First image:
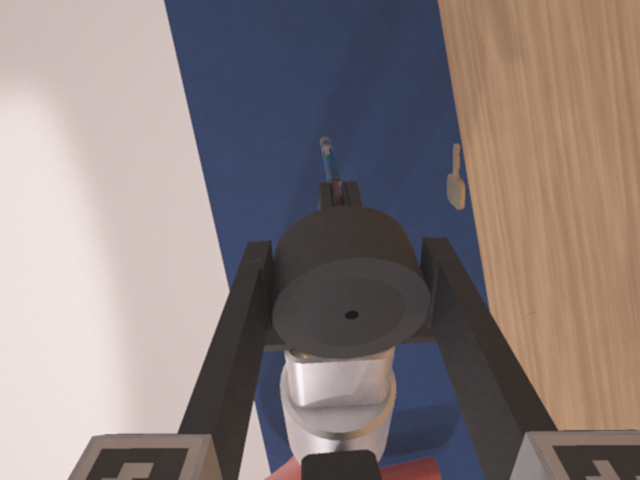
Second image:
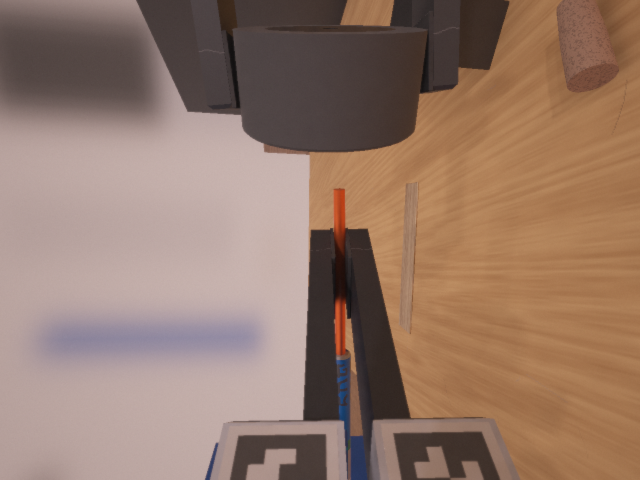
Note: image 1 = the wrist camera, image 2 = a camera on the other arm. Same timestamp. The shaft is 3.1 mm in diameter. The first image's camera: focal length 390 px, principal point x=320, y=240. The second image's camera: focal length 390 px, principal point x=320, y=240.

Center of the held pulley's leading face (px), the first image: x=342, y=259
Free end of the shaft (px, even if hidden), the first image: x=345, y=233
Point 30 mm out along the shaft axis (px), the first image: x=356, y=283
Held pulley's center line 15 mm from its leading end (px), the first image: x=348, y=296
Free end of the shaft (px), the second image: x=339, y=189
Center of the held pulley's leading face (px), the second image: x=328, y=126
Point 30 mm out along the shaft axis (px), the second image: x=338, y=65
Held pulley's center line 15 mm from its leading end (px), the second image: x=329, y=60
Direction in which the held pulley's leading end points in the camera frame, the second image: [0.00, 0.86, 0.51]
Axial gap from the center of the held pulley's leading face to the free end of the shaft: 15.9 mm
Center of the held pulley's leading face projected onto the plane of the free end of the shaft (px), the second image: x=329, y=190
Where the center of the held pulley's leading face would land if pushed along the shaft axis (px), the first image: x=337, y=235

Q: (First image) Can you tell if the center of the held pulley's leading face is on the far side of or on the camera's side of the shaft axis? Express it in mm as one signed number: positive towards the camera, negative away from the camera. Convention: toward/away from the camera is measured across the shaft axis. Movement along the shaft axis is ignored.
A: -0.2

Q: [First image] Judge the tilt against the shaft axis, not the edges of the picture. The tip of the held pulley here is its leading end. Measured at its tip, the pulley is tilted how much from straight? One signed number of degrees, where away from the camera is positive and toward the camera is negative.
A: -13°

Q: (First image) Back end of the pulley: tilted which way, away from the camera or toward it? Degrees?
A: Away from the camera, 13°

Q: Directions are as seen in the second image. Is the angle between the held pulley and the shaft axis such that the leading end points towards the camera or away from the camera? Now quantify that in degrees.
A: 13° away

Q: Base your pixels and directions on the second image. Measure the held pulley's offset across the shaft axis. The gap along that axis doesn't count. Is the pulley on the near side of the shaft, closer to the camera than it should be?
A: Yes

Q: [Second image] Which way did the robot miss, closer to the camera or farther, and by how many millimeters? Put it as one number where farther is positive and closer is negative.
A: -0.8 mm
